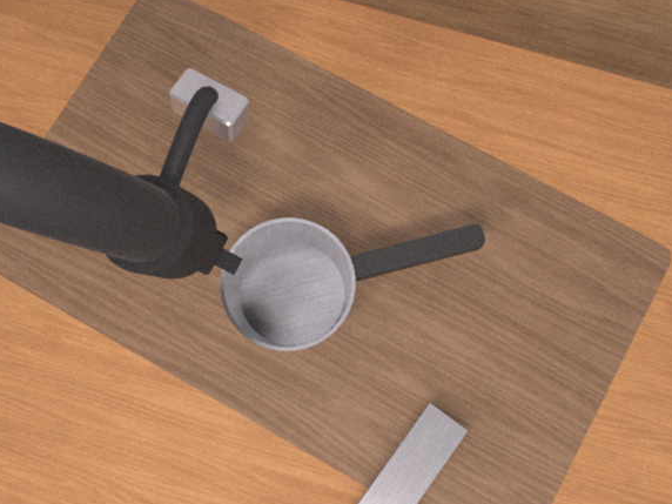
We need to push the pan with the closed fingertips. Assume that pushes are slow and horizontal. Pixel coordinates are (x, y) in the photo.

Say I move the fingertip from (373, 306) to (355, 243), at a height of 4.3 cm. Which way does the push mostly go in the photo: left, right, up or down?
up

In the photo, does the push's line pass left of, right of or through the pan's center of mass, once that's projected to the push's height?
Right of it

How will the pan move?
It slides, and turns counterclockwise by about 25° (seen from above).
